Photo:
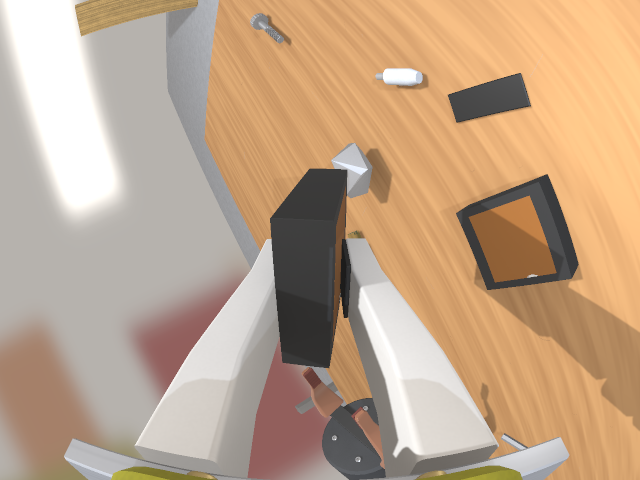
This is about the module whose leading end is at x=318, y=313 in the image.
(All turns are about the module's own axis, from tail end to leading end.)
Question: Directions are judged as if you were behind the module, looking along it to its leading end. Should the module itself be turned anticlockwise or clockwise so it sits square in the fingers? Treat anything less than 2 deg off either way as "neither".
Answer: anticlockwise
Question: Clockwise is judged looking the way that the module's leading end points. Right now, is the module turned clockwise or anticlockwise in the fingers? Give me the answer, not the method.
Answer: clockwise
